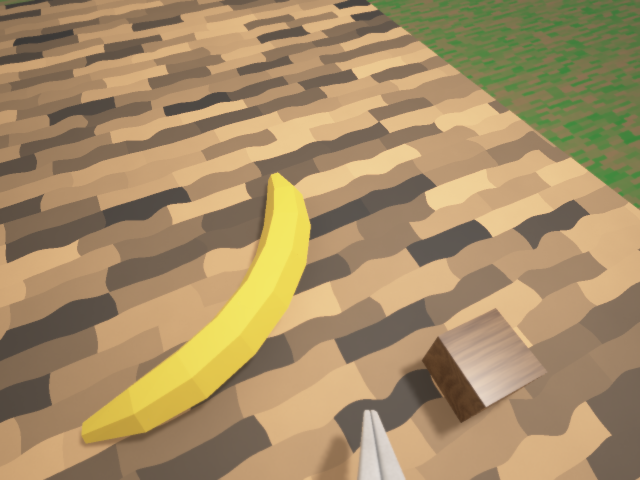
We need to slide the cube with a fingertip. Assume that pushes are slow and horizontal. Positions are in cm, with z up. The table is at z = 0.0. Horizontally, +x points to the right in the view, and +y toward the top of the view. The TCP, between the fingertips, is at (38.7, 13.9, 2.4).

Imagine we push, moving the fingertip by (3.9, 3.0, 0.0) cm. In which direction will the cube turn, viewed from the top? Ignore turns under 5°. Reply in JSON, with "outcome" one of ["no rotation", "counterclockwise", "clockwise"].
{"outcome": "clockwise"}
